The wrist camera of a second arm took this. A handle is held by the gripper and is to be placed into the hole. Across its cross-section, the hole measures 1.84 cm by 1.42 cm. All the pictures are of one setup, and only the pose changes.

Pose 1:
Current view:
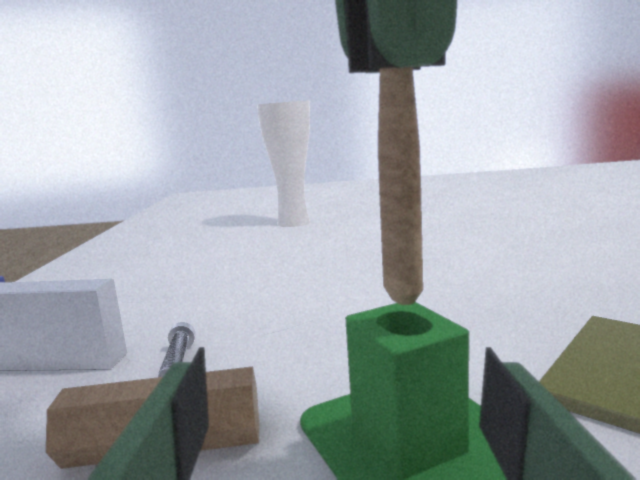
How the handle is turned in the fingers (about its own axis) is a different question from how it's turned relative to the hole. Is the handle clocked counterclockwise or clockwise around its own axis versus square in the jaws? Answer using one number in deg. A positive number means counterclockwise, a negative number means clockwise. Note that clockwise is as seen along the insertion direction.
0

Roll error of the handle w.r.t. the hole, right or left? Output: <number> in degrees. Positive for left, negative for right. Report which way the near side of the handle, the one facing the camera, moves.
0

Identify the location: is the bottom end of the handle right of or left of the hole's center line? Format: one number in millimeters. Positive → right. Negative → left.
0

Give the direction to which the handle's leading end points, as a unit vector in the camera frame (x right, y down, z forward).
[0.07, 0.97, 0.25]

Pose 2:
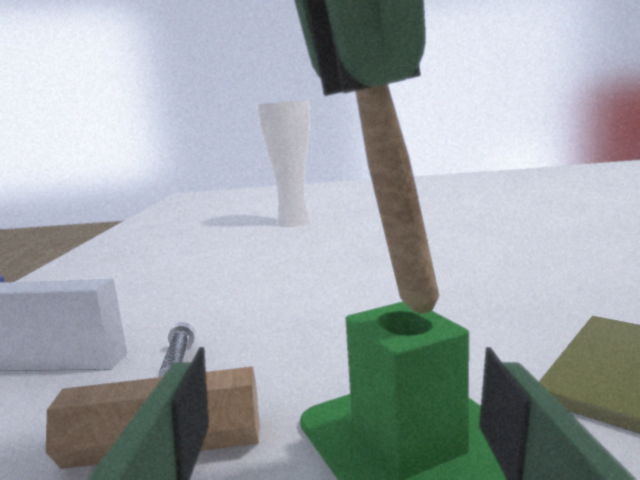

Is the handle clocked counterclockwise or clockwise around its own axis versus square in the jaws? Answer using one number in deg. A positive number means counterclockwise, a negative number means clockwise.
0

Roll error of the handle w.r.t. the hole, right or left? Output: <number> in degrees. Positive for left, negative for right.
0

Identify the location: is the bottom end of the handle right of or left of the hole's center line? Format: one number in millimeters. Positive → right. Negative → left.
5

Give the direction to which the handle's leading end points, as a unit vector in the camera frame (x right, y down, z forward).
[0.26, 0.92, 0.29]

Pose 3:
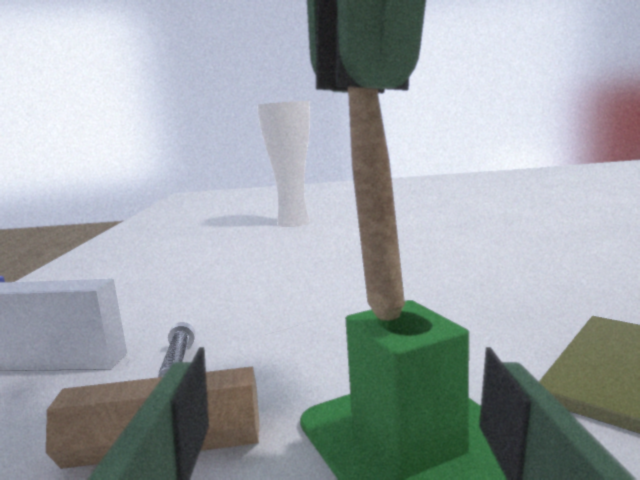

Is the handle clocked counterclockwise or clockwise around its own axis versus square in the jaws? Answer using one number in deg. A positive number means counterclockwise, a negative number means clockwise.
-10

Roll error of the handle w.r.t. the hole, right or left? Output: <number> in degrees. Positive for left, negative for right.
8

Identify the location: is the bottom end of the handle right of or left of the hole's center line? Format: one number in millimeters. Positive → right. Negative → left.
-5

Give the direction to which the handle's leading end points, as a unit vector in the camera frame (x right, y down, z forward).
[0.12, 0.99, 0.12]

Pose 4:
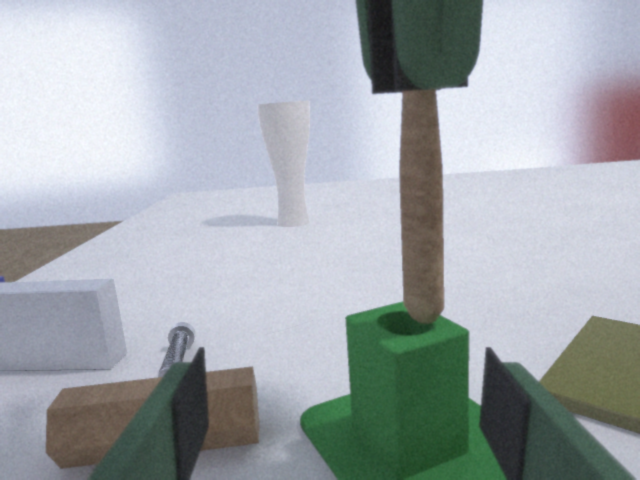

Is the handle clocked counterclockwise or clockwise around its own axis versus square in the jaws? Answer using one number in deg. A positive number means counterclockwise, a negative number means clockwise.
0

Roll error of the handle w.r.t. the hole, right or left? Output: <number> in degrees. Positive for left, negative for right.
-1

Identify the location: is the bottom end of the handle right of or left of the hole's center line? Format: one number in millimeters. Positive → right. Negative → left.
6

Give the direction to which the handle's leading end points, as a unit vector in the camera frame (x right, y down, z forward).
[0.07, 0.97, 0.25]

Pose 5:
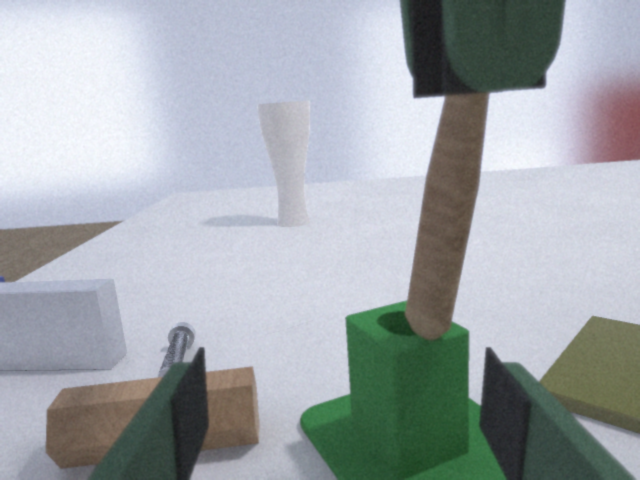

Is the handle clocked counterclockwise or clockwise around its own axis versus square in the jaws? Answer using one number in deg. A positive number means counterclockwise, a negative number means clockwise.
26

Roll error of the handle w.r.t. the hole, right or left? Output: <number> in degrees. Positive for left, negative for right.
-13

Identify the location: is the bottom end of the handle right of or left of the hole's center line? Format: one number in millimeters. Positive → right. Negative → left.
6

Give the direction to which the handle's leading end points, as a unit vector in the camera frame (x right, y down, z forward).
[-0.05, 0.90, 0.43]

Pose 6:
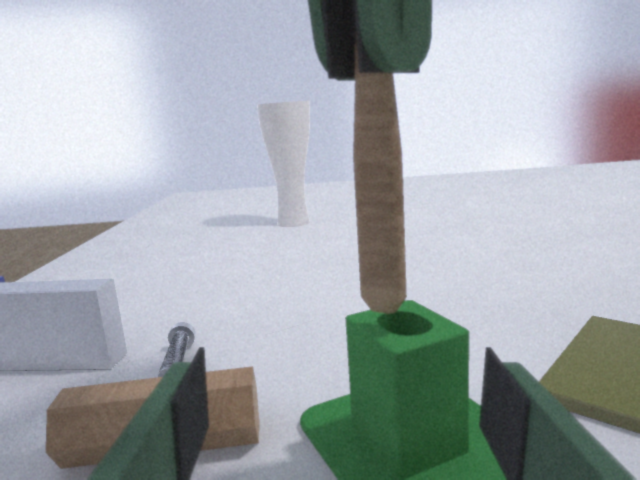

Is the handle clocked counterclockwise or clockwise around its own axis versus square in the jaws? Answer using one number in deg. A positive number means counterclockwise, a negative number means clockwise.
20

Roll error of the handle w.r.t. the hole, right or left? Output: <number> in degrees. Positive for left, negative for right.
-38

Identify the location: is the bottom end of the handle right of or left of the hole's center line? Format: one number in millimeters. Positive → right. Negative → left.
-6

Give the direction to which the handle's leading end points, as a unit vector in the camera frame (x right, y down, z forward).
[0.07, 0.97, 0.25]

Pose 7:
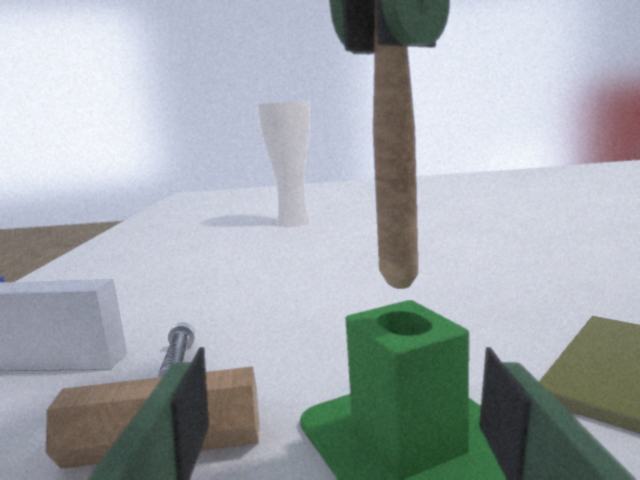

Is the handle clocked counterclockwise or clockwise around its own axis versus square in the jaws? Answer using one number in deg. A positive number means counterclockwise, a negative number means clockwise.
-21

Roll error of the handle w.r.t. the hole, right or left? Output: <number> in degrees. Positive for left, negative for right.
2

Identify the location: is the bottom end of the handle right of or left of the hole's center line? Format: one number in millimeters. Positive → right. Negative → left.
-1

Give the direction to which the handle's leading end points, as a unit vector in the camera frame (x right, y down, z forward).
[0.08, 0.96, 0.28]

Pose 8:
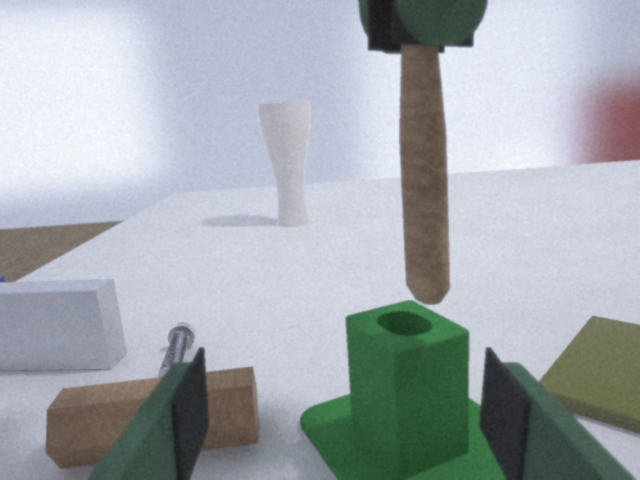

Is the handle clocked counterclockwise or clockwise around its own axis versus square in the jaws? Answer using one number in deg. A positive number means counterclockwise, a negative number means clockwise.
0

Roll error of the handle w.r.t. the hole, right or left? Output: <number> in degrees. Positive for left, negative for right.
0

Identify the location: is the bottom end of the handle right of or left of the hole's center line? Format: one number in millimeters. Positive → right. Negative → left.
7

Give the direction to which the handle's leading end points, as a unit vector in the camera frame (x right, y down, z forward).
[0.09, 0.96, 0.25]
